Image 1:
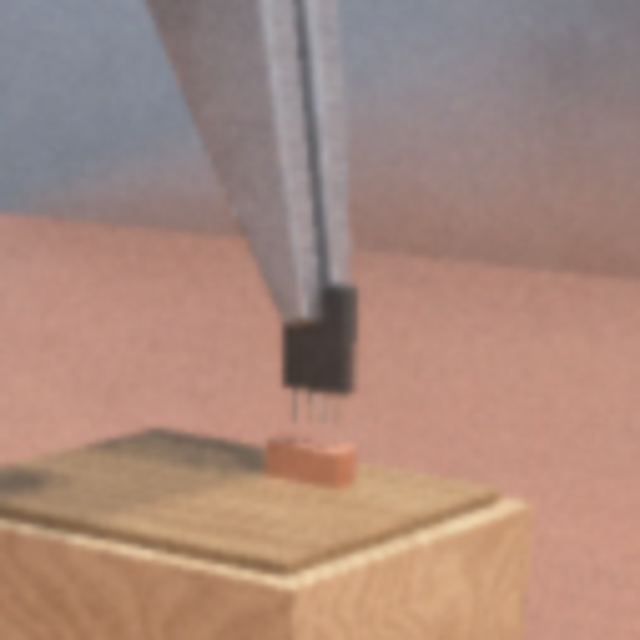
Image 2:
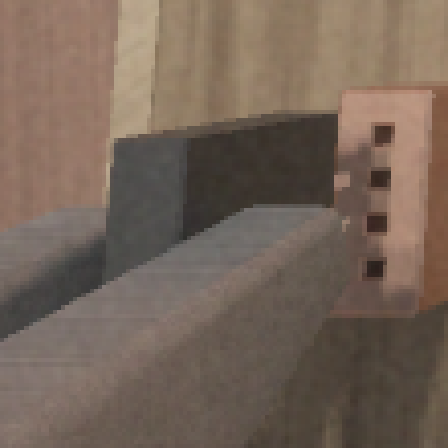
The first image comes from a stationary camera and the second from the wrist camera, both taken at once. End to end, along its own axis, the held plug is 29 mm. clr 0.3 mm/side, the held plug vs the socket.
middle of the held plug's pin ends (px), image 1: (317, 422)
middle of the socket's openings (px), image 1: (312, 443)
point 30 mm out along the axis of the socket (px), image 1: (320, 297)
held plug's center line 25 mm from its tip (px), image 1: (319, 302)
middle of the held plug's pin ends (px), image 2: (341, 202)
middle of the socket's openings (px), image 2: (377, 201)
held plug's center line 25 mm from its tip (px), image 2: (173, 252)
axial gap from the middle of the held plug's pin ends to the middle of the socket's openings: 4 mm
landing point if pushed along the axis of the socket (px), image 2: (368, 195)
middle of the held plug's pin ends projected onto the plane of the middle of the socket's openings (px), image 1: (316, 443)
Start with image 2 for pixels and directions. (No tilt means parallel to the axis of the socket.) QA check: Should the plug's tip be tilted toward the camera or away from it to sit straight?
The tip should be tilted 4° toward the camera.
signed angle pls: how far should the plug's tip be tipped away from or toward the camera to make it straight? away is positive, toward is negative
-4°
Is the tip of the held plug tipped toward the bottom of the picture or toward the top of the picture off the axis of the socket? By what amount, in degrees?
up, 1 degree
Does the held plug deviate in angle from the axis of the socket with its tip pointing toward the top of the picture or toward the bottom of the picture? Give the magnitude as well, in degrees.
up, 1 degree
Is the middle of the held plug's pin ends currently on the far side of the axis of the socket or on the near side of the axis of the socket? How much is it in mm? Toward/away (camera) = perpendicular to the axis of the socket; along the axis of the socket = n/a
far side, 1 mm
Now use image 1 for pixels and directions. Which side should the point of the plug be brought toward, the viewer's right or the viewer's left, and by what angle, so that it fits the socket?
The viewer's left, 2°
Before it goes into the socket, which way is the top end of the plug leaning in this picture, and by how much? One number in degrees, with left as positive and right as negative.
2°
